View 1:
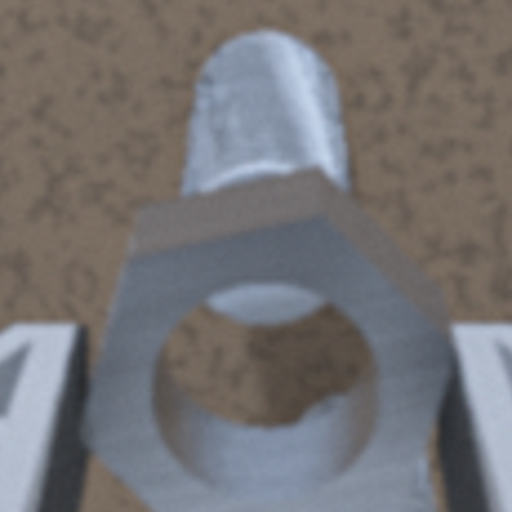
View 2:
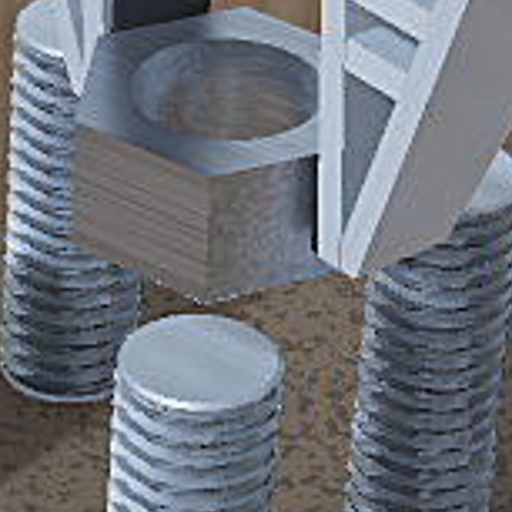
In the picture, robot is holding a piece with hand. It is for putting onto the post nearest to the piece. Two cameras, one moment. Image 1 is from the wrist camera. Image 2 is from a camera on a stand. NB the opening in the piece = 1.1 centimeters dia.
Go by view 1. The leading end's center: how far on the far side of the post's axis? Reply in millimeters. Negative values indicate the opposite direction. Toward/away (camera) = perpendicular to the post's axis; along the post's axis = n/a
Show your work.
View 1: leading end at (266, 329), post at (266, 246)
View 2: leading end at (222, 215), post at (200, 357)
Let g be the gap along the axis, d the offset away from view 1's camera, and s the offset to the right in view 1
s ≈ 0.0 mm
In view 1 it looks 4.2 mm out along the axis: 0.35 g + 0.94 d = 4.2
In view 2 it looks 8.1 mm out along the axis: 0.82 g + 0.38 d + 0.42 s = 8.1
Solving: g = 9.4 mm, d = 1.0 mm
So: 1.0
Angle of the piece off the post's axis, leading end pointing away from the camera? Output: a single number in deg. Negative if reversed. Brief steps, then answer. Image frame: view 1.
If it were straight, the piece would be seen about 23° from end-on
It's seen about 21° from end-on
Its tail end leans 23 - 21 = 2° toward the camera, so its leading end points away from the camera
So: 2
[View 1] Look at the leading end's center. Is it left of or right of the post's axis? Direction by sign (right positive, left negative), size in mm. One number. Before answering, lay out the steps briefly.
Leading end at (266, 329), post at (266, 246)
Gap along the axis ≈ 9.4 mm
Pushed straight on, it lands at (266, 262)
Its miss has a component of 0.3 px right
Scale that way ≈ 18.01 px/mm
Offset = 0.3 / 18.01 = 0.0 mm
So: 0.0
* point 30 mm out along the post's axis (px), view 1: (266, 504)
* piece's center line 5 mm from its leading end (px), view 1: (266, 366)
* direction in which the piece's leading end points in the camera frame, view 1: [0.00, -0.22, 0.98]
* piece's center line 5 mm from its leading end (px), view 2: (226, 141)
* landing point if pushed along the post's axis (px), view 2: (212, 352)
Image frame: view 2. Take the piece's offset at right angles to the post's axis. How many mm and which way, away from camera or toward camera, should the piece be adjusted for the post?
0.6 mm toward the camera.
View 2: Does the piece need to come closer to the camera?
Yes.
